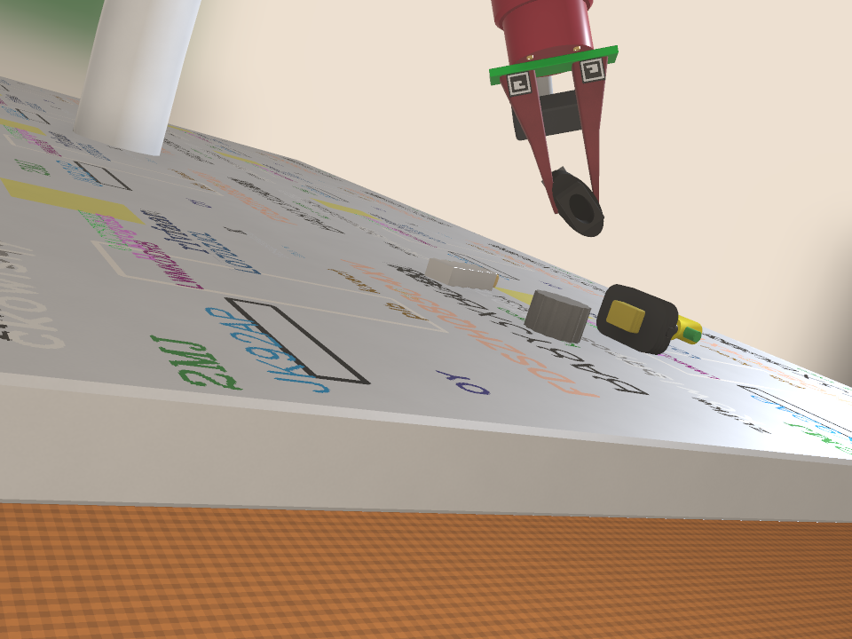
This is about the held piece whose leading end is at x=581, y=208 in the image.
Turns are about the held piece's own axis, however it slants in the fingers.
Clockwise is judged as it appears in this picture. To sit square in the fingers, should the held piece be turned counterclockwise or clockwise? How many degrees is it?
26° clockwise
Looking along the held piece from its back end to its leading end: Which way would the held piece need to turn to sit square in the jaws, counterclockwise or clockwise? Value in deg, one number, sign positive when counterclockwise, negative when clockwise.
26
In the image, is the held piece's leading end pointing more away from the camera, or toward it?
Toward
